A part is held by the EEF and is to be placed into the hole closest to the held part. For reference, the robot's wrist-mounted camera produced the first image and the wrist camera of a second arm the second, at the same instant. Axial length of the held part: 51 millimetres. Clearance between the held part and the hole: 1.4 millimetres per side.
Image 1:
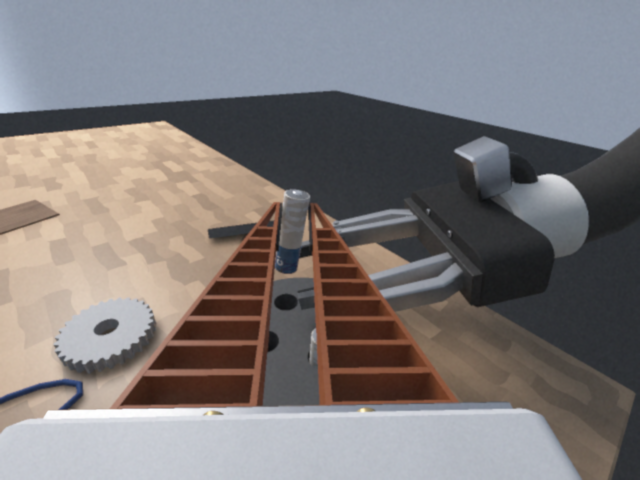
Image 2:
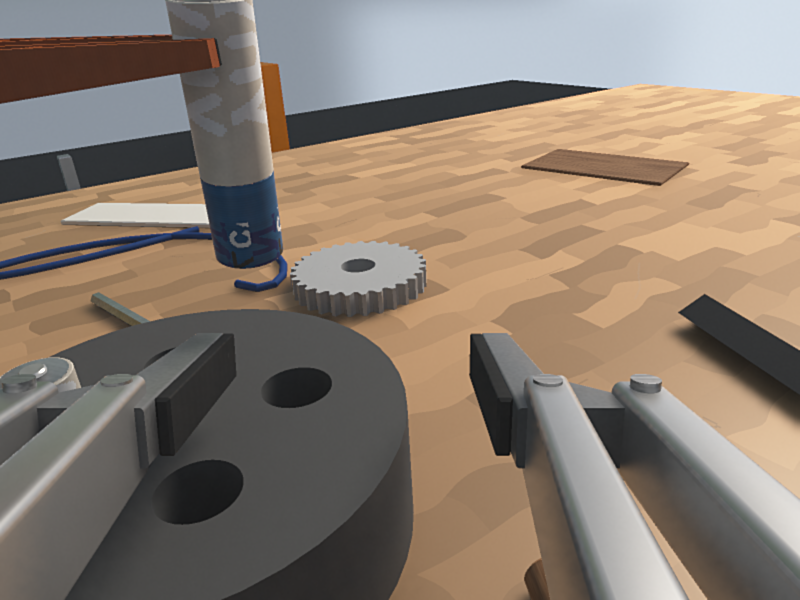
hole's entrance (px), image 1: (286, 301)
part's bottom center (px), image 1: (286, 267)
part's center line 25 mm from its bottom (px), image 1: (291, 233)
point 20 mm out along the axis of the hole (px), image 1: (286, 280)
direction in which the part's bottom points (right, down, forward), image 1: [-0.17, 0.85, 0.49]
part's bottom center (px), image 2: (250, 253)
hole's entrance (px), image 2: (296, 386)
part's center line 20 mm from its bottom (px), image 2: (235, 164)
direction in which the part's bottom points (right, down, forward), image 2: [0.00, 0.83, 0.55]
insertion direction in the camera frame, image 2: [0.05, 0.89, 0.44]
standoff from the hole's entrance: 34.8 mm
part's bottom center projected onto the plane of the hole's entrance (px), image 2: (273, 387)
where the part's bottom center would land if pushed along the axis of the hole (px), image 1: (286, 307)
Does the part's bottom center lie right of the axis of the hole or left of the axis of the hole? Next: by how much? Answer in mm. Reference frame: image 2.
5.4 mm left
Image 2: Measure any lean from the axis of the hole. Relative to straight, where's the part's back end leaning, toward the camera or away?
It's leaning toward the camera.
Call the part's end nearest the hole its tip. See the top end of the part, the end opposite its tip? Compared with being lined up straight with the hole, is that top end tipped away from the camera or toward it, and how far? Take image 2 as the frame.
Toward the camera, 8 degrees.
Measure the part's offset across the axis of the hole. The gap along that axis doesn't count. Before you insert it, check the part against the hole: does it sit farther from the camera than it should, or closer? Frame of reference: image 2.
Farther
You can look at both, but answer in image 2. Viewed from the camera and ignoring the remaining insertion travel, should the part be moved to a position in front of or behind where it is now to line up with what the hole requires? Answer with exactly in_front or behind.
in_front
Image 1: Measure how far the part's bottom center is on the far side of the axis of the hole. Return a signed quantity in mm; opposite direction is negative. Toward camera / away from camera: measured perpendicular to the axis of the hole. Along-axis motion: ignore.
-5.6
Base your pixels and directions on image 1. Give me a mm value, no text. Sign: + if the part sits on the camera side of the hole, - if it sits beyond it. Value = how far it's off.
5.6
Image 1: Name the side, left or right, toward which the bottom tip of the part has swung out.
left
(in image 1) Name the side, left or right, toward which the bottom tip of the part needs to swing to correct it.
right
